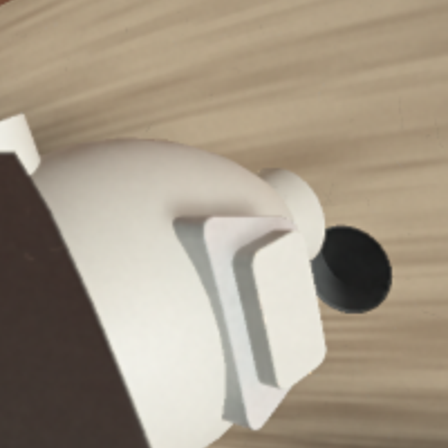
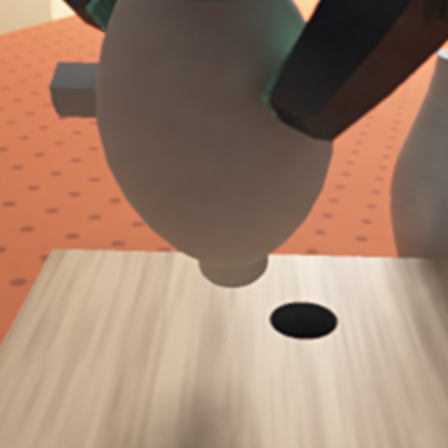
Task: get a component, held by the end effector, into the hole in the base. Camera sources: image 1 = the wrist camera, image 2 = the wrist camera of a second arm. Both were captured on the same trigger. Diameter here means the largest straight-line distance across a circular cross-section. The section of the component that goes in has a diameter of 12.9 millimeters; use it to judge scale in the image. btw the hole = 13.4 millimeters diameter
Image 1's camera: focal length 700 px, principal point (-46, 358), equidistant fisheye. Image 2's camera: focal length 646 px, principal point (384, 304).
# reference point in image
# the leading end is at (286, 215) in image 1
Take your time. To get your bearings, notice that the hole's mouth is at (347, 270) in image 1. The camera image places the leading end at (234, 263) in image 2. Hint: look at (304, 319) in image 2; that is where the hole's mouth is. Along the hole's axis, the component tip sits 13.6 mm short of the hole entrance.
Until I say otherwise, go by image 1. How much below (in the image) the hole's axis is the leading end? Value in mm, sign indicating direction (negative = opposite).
-11

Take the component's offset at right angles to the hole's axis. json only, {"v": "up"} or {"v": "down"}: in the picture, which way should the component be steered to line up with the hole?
{"v": "down"}

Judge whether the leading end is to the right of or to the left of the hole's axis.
left

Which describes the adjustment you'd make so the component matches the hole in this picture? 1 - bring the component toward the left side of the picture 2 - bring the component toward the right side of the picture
2

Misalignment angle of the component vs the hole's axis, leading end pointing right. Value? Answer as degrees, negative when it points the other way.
+16.6

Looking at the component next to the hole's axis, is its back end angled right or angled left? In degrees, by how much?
left, 16.6 deg
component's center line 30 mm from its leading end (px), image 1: (108, 309)
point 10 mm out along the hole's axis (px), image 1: (328, 301)
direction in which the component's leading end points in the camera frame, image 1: [0.86, -0.43, 0.29]
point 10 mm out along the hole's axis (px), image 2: (306, 278)
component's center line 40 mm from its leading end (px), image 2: (216, 70)
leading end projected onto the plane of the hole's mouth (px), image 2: (234, 323)
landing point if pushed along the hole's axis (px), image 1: (317, 181)

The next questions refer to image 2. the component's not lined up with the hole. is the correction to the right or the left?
to the right

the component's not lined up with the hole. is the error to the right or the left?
to the left

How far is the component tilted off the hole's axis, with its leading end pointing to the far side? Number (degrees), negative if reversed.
+17.8

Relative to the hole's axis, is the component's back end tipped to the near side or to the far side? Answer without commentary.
near side
